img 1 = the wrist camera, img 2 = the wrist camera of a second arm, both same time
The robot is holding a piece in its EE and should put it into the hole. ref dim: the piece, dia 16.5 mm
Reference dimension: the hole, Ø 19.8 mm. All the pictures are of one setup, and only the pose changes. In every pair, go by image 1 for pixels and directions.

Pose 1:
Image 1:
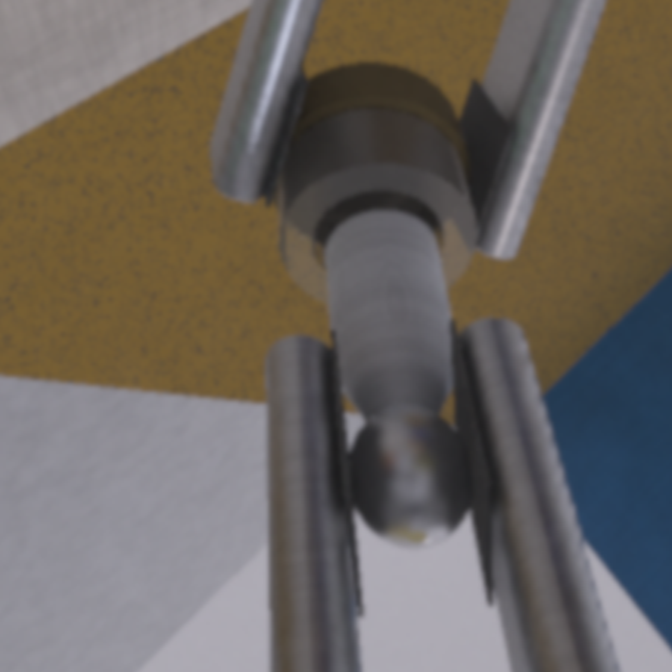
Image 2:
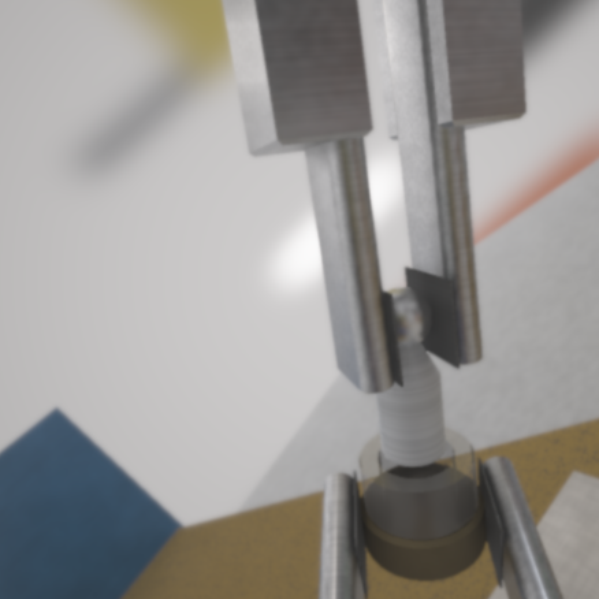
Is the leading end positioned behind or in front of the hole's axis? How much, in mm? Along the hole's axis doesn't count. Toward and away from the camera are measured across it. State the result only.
0 mm

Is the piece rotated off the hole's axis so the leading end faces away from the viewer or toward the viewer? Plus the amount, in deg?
away, 1°

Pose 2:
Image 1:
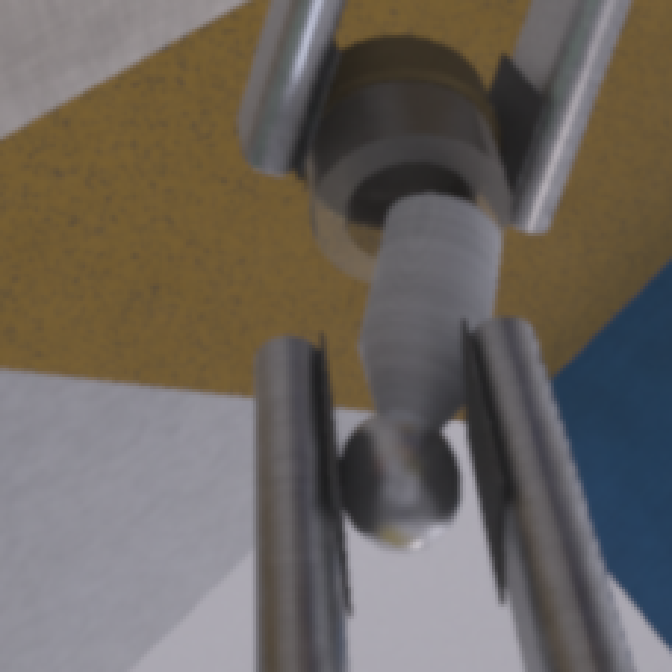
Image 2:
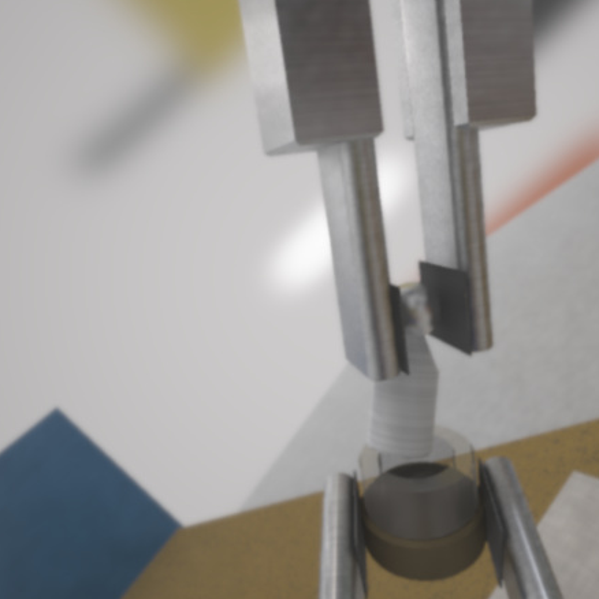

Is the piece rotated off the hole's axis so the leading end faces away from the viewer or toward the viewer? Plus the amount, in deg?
toward, 9°

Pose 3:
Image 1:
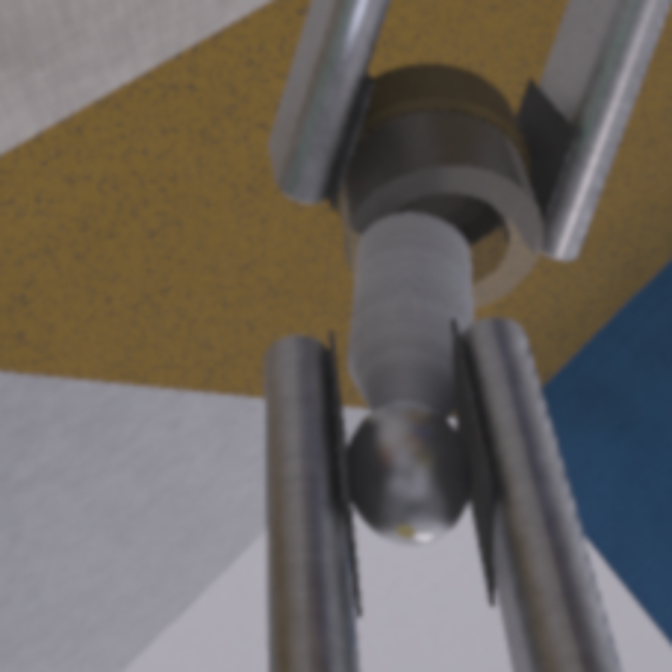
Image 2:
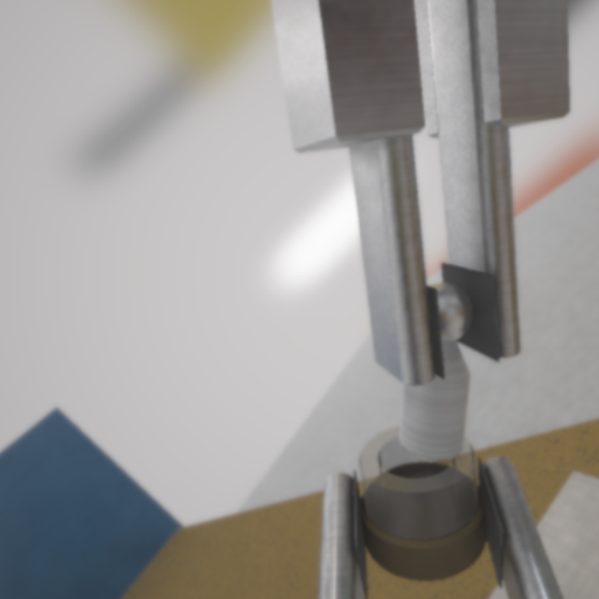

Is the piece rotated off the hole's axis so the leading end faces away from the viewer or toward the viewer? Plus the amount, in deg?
away, 4°

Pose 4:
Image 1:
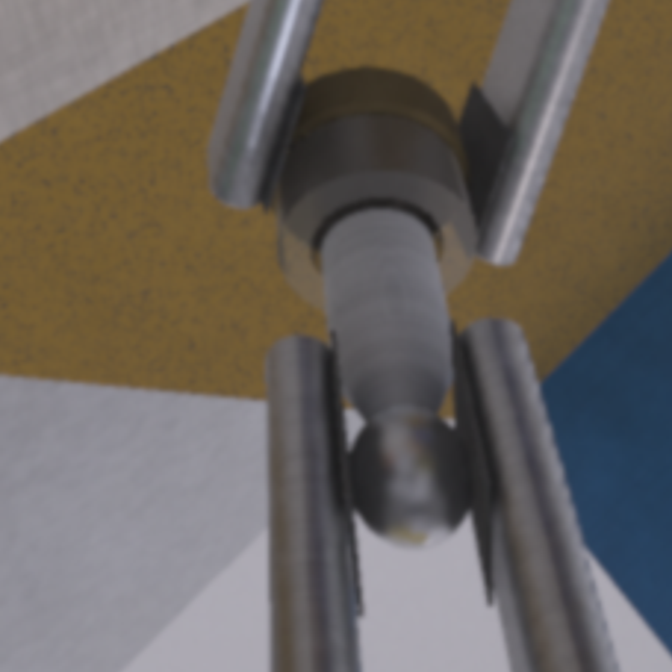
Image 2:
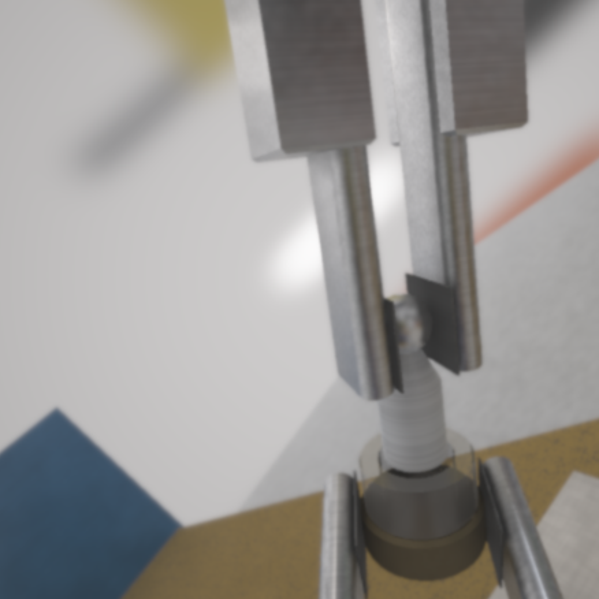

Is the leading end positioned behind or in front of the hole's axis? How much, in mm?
0 mm

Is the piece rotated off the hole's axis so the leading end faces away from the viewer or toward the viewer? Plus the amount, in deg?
0°

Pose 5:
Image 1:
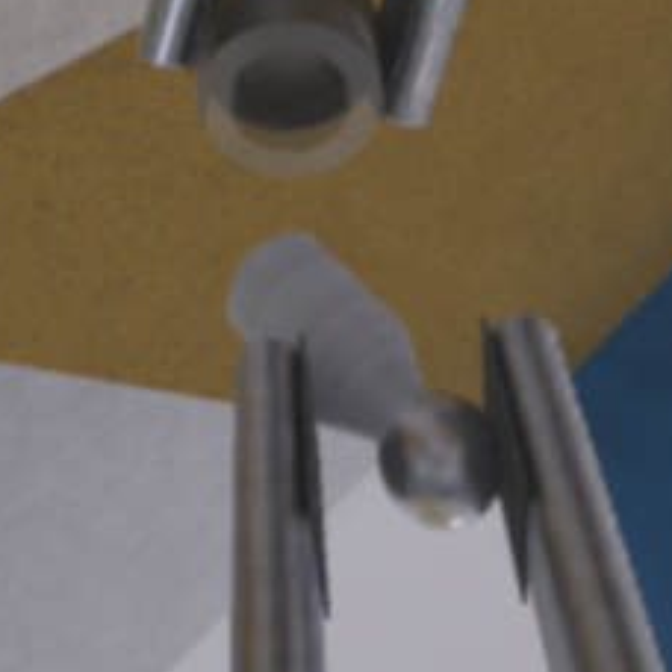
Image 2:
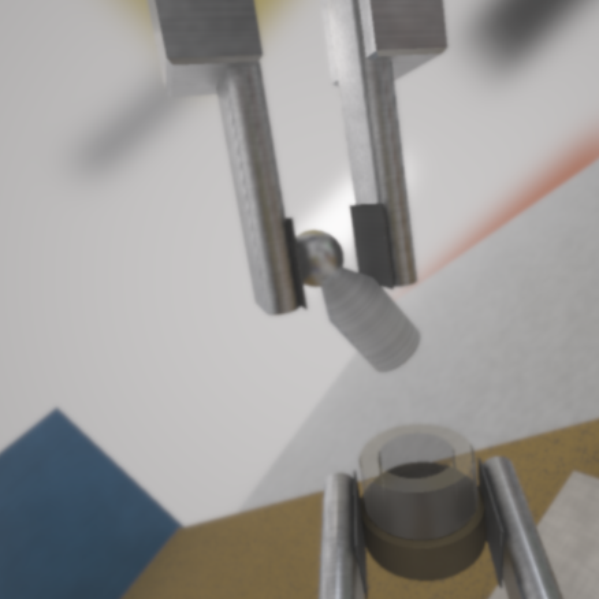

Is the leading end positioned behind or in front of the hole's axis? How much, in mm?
behind, 15 mm

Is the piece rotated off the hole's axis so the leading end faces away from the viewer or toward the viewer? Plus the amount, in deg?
away, 1°
